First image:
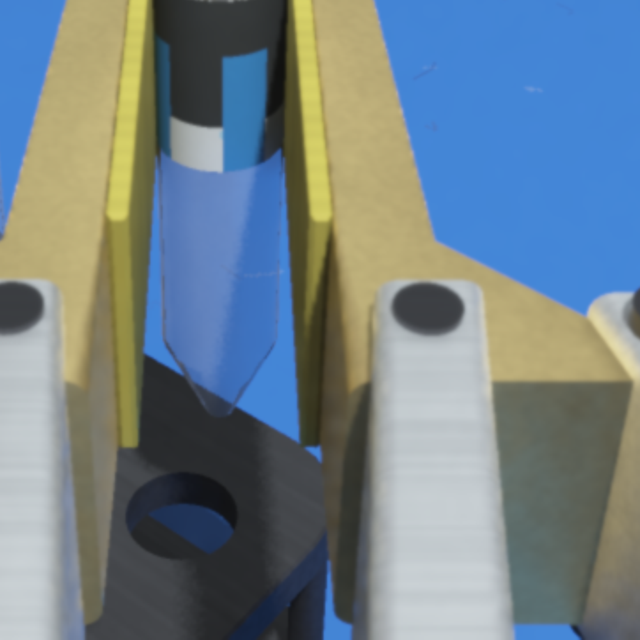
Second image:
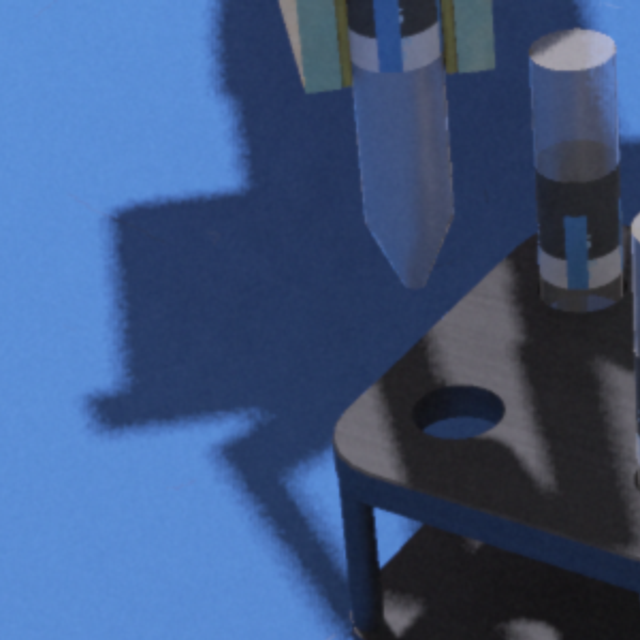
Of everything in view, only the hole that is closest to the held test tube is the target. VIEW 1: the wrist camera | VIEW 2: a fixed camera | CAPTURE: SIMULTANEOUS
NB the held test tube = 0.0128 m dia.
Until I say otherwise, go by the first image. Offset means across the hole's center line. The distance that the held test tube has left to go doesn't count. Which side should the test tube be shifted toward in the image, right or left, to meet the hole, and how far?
Left, 4.7 mm
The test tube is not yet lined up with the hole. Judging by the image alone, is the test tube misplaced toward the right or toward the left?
Toward the right
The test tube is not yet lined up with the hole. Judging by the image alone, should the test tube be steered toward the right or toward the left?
Toward the left
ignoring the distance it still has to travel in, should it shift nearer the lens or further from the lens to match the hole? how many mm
further from the lens, 3.0 mm
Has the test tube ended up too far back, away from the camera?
No
